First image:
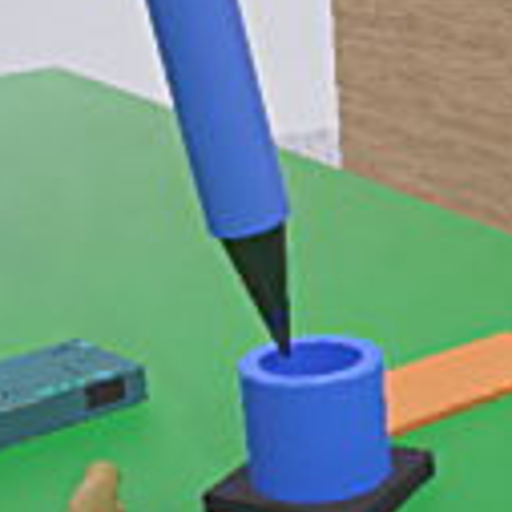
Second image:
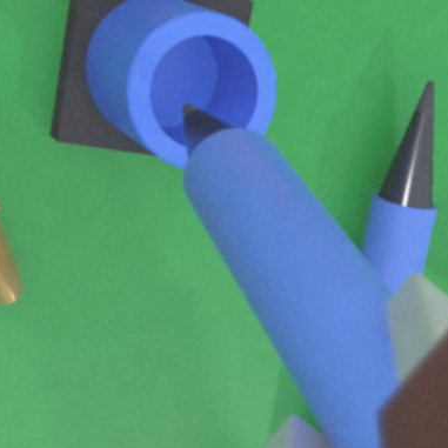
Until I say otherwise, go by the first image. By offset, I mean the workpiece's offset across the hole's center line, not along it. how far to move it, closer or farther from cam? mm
farther, 0.6 mm
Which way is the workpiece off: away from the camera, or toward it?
toward
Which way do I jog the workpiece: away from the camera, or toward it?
away
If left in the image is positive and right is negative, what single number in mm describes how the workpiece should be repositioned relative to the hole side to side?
-5.3 mm
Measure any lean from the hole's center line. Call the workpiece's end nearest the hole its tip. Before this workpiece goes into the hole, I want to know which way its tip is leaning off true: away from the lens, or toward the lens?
Away from the lens
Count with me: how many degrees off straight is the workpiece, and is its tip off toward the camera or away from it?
6.7 degrees, away from the camera.
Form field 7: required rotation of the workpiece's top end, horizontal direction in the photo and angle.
Right, 9.6°
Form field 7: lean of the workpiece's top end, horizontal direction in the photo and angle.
Left, 9.6°
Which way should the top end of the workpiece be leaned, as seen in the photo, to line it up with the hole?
Right
